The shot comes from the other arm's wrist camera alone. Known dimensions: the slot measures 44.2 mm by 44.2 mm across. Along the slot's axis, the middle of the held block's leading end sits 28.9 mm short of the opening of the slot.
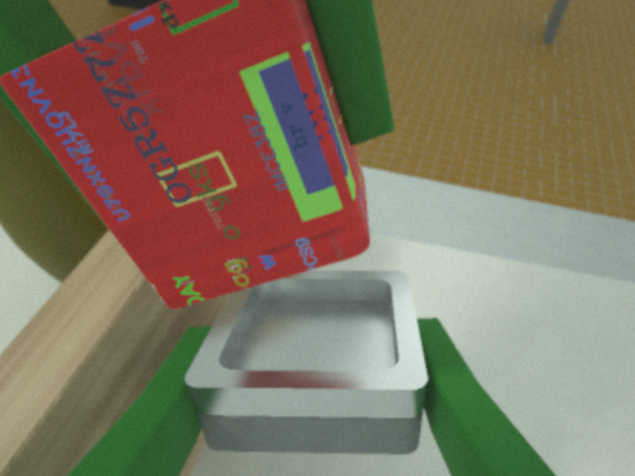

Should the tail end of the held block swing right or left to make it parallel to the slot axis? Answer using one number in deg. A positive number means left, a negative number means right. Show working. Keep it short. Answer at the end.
Leading end at (277, 234)
30 mm back along its center line: (207, 85)
If it were straight, that would be at (257, 74)
The difference has a component of 51.7 px left
At about 5.78 px/mm, that's 51.7 / 5.78 = 8.9 mm
Its tail end leans asin(8.9 / 30) = 17° that way, so its leading end points right
So: -17
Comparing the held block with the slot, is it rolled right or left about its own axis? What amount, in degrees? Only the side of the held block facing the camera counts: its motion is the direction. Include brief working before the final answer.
Across its leading end, its midline runs from (195, 259) to (367, 206)
Matched to the slot, that would run from (196, 258) to (367, 207)
So it's rolled about 1° right
So: Right, 1°
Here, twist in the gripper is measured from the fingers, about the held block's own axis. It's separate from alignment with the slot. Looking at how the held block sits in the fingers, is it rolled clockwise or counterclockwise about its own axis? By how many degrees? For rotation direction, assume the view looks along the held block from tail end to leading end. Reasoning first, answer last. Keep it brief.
Across its leading end, its midline runs from (195, 259) to (367, 206)
Square in the fingers, that would run from (194, 261) to (367, 204)
So it's rolled about 3° clockwise
So: Clockwise, 3°
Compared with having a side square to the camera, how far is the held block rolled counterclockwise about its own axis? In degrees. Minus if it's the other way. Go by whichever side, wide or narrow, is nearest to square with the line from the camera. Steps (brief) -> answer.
Across its leading end, its midline runs from (195, 259) to (367, 206)
Square to the camera, that would run from (190, 273) to (361, 196)
So it's rolled about 19° clockwise
So: -19
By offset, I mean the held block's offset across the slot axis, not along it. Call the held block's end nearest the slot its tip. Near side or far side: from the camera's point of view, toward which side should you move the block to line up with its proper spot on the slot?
Far side
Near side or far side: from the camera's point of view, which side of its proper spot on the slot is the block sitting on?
Near side
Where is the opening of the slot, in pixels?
(315, 317)
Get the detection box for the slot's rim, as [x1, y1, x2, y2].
[213, 279, 400, 371]
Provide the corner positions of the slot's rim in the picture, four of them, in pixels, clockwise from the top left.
(255, 279), (390, 279), (400, 371), (213, 369)
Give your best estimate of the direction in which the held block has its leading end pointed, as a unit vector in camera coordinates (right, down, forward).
[0.31, 0.76, 0.57]
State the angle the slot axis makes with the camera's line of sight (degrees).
56°
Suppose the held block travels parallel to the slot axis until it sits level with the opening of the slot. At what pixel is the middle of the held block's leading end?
(290, 338)
